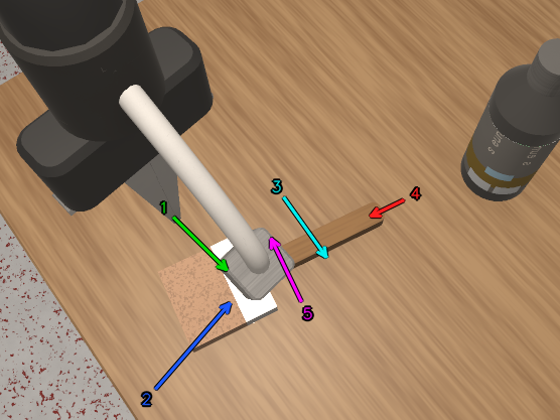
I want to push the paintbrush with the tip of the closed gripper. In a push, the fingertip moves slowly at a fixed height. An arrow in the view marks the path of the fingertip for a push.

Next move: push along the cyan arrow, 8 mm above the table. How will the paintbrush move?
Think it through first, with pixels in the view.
The push goes from [284, 198] to [325, 256].
In the view, it goes mostly down.
The center of mass is at [253, 273].
The push's line passes right of the center of mass.
Pushing down, right of the center of mass, turns it clockwise.
Answer: It slides, and turns clockwise by about 15° (seen from above).
